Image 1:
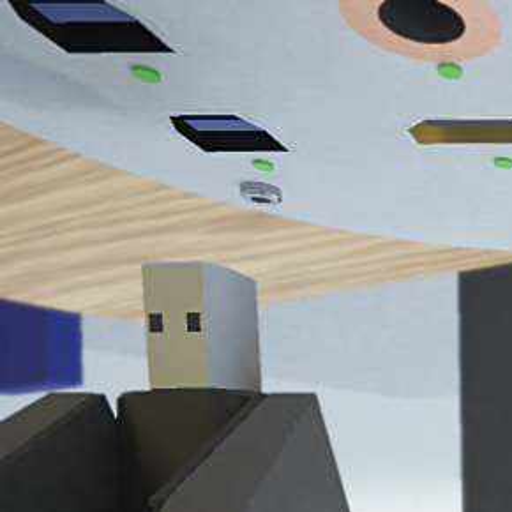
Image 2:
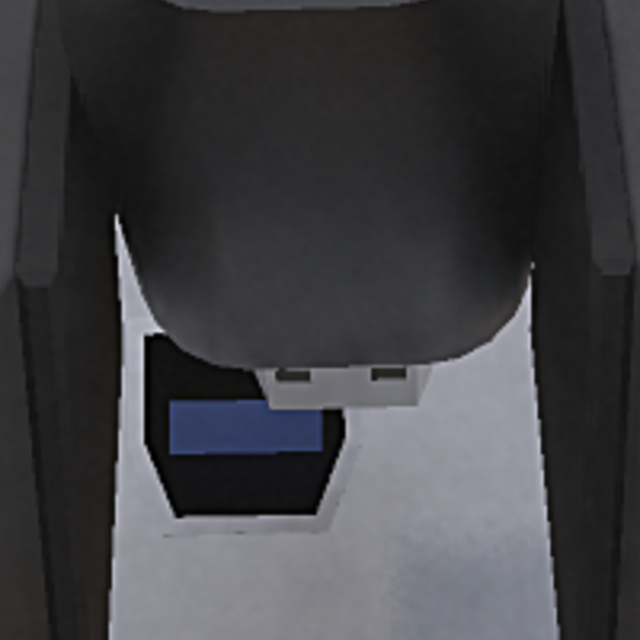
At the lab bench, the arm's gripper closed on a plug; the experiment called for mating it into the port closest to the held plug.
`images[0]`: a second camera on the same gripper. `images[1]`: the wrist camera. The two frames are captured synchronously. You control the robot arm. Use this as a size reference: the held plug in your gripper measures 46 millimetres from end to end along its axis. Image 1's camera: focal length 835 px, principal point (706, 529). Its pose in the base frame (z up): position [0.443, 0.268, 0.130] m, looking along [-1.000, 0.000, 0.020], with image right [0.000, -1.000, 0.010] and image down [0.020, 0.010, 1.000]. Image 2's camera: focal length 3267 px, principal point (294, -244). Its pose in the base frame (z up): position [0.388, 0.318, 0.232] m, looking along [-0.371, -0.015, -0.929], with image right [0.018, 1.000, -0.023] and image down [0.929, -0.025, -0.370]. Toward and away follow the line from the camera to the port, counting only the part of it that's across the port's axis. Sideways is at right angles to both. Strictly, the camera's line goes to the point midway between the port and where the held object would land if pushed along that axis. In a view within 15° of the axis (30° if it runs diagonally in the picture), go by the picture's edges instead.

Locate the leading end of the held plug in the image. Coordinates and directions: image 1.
(194, 270)
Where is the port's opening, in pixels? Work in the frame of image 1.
(225, 133)
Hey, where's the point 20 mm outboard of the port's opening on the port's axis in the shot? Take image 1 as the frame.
(229, 345)
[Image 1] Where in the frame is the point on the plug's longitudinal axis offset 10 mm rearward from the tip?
(201, 373)
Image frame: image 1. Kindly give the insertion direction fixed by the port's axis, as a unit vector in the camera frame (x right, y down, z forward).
[-0.01, -1.00, -0.02]
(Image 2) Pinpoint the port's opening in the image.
(244, 423)
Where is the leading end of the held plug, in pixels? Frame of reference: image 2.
(342, 316)
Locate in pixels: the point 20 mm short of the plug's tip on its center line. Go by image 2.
(327, 163)
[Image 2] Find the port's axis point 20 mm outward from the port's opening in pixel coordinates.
(223, 323)
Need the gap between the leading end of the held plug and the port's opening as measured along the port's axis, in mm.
12.3
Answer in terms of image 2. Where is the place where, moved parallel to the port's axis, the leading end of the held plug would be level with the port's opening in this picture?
(345, 377)
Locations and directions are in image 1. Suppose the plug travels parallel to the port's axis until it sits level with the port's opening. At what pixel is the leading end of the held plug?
(192, 142)
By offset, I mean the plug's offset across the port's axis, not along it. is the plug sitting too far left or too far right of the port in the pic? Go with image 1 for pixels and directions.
too far left
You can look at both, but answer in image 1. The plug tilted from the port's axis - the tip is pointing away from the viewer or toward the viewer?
Toward
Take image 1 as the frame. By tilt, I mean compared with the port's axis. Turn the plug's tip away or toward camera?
away
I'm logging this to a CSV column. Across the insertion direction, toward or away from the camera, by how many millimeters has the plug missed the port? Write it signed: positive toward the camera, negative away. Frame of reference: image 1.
-3.7
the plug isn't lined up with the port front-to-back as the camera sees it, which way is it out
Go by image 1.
back, away from the camera
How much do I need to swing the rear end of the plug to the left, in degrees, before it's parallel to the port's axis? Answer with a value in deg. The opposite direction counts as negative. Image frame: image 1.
2
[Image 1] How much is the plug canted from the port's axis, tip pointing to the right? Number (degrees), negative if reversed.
-2
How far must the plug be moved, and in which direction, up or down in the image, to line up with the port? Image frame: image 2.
1.9 mm down
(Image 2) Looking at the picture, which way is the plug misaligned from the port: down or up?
Up
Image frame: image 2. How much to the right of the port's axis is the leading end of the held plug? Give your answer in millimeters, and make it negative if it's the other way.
4.2
